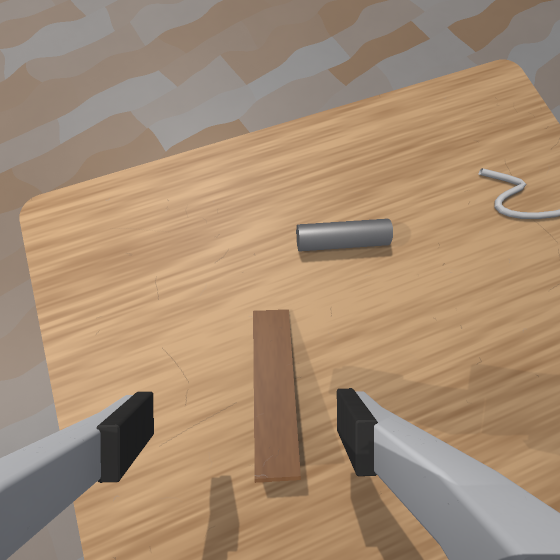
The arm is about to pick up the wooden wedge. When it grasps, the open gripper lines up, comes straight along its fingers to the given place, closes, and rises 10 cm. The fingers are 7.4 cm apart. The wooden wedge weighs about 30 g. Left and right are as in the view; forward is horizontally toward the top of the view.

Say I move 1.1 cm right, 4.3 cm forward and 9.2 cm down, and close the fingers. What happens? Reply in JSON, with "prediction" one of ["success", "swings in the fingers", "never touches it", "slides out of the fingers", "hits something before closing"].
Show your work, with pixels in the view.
Open fingertips: (220, 329) and (323, 328)
Their height above the table: 0.8 cm
Way in: clear.
The fingers overlap it by 0.3 cm from their tips.
Width at the pads: 2.6 cm
Once gripped, the pads press on it head-on.
Weight: about 30 g
Center of mass: (274, 406)
The pads can hold that.
Answer: {"prediction": "success"}

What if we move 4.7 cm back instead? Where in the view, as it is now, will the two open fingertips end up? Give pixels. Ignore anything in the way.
(141, 549) and (342, 543)

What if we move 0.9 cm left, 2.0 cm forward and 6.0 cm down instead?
(176, 362) and (300, 360)

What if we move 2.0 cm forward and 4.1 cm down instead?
(184, 361) and (319, 359)
